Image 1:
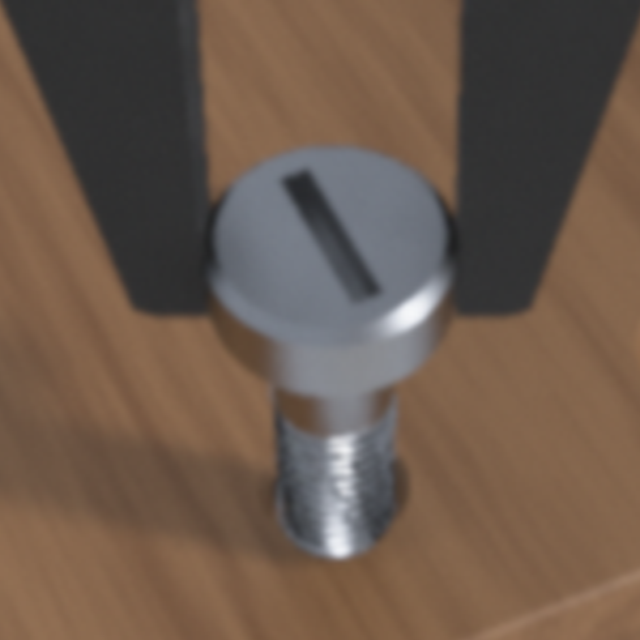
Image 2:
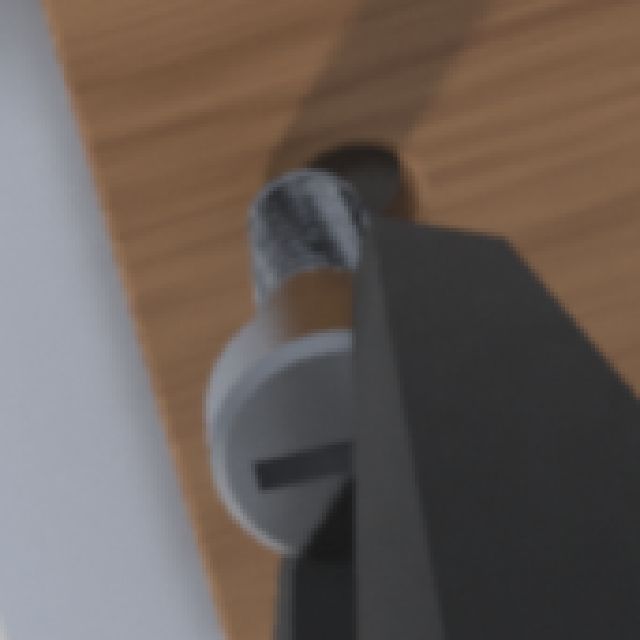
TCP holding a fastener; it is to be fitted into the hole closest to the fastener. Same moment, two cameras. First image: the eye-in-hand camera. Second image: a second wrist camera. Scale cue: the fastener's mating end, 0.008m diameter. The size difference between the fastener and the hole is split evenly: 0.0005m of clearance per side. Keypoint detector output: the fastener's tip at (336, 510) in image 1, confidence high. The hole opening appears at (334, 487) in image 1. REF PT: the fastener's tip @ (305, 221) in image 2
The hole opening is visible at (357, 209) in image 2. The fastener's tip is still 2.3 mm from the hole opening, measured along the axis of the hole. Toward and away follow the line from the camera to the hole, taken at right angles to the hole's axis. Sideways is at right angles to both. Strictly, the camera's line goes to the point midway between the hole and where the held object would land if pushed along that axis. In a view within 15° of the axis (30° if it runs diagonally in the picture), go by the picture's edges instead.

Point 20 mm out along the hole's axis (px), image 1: (314, 279)
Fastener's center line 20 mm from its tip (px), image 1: (332, 337)
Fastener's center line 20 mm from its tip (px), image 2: (331, 367)
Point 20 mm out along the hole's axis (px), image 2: (441, 342)
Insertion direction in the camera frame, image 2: [-0.11, -0.40, 0.91]
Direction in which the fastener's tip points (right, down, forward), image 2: [0.05, -0.43, 0.90]
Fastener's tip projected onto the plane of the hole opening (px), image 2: (297, 208)
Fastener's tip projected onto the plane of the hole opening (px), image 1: (338, 532)
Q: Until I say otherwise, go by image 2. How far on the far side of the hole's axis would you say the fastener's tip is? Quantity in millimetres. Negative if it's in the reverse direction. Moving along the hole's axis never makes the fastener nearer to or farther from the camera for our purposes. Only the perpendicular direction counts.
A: -2.4
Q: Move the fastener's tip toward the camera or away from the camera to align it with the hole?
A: Away
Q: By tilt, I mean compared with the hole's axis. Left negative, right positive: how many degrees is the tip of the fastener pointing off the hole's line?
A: 9°
